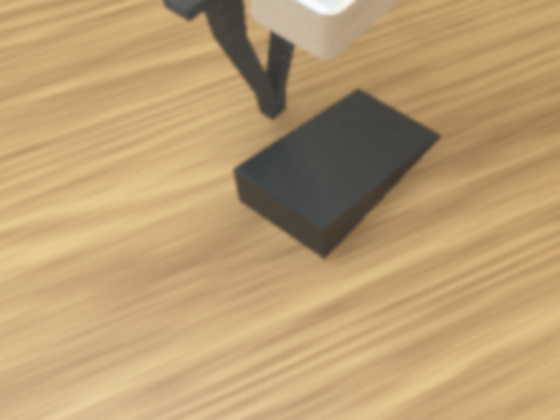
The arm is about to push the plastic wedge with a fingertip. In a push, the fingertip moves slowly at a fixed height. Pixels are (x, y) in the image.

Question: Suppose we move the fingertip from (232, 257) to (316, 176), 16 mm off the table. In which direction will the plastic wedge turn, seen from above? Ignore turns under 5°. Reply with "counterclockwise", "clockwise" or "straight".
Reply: straight
